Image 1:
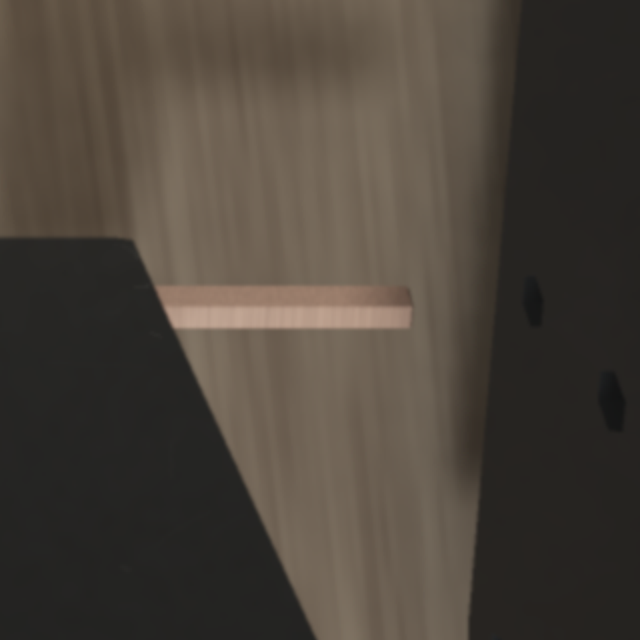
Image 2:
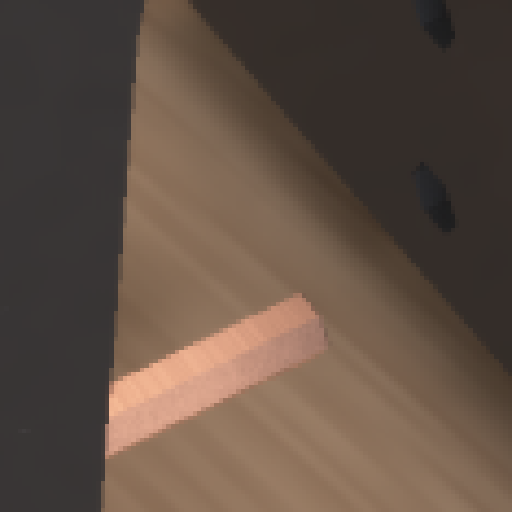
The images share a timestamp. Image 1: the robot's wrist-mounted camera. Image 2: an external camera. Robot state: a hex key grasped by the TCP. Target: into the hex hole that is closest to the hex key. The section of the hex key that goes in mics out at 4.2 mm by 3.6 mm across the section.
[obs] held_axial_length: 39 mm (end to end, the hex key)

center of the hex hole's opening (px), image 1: [532, 301]
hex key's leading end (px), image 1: [407, 306]
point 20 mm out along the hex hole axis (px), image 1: [305, 301]
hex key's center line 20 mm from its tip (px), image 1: [187, 306]
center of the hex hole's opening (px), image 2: [434, 198]
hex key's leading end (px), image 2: [313, 322]
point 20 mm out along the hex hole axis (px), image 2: [145, 336]
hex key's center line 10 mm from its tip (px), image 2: [168, 393]
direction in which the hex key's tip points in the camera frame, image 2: [0.83, -0.43, 0.36]
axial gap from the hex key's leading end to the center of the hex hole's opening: 10.0 mm
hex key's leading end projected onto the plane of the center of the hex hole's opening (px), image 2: [453, 254]
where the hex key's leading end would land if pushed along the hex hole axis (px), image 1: [517, 306]

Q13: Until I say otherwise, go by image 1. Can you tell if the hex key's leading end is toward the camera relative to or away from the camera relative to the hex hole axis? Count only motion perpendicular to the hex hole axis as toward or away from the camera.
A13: away

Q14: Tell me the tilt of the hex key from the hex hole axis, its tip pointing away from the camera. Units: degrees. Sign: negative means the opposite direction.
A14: 0

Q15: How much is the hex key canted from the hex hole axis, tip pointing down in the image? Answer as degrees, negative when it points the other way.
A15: 0

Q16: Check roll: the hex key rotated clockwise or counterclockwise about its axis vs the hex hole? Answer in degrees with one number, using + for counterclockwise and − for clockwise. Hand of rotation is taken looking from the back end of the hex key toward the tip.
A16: -1

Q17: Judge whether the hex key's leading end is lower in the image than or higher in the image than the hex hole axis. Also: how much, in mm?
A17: lower, 0.5 mm
